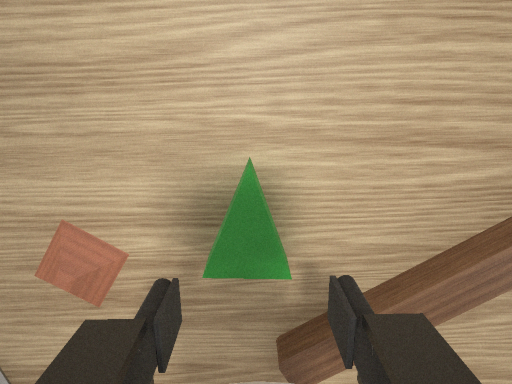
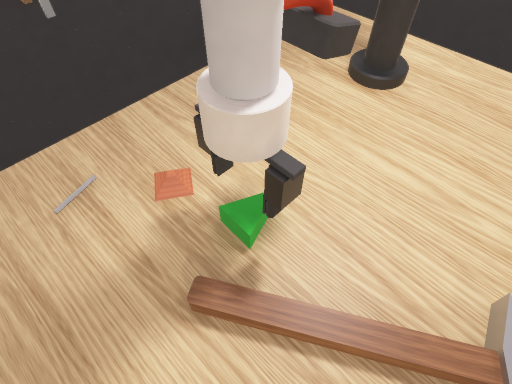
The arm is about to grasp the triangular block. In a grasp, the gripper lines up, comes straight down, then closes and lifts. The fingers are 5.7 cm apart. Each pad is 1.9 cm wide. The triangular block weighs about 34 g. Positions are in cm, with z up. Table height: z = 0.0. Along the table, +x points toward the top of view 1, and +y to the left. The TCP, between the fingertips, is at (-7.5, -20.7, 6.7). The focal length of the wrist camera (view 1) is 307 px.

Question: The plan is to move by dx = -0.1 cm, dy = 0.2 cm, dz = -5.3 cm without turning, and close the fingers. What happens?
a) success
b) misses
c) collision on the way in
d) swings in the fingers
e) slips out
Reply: a

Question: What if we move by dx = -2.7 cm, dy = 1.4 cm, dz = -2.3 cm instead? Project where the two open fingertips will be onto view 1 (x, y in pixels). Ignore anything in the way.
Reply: (166, 320) and (284, 318)

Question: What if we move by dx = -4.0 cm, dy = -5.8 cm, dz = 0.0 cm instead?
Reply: (325, 381) and (459, 378)

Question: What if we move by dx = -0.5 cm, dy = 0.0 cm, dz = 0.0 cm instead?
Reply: (181, 311) and (327, 308)

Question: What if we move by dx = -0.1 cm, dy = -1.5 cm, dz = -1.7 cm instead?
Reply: (224, 278) and (352, 275)

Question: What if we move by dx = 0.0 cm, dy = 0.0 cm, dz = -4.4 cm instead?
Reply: (199, 248) and (307, 247)

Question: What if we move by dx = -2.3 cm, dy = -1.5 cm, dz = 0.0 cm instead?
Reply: (222, 349) and (362, 346)

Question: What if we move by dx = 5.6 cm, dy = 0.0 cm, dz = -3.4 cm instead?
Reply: (189, 144) and (317, 142)
